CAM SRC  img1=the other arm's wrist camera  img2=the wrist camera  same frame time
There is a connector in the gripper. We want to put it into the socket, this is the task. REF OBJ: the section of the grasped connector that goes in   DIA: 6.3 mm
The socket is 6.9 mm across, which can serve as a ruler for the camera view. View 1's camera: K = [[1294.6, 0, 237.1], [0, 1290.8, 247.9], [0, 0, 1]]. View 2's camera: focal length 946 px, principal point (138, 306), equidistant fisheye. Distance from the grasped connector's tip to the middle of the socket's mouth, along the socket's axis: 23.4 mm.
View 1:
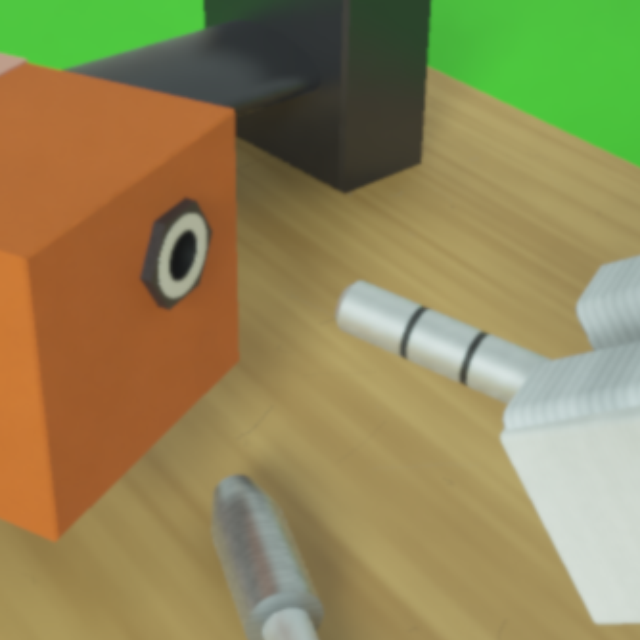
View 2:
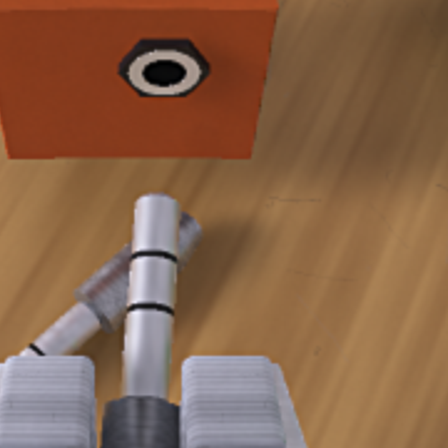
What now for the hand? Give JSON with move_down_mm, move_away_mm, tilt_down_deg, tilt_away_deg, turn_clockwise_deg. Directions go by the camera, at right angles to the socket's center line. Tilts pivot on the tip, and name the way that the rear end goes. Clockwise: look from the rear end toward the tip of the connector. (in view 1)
{"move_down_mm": 0.0, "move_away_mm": 1.5, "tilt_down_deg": -7, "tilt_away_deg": 0, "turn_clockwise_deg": 0}
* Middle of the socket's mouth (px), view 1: (183, 255)
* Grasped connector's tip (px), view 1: (345, 302)
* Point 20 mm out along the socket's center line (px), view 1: (324, 296)
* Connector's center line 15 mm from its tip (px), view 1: (460, 352)
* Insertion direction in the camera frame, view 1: [-0.86, -0.24, 0.45]
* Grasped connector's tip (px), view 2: (158, 199)
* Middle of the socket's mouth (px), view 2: (164, 73)
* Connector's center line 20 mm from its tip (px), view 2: (148, 335)
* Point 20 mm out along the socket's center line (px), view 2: (166, 182)
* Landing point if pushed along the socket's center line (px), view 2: (156, 69)
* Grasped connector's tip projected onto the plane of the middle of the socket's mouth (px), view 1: (177, 253)
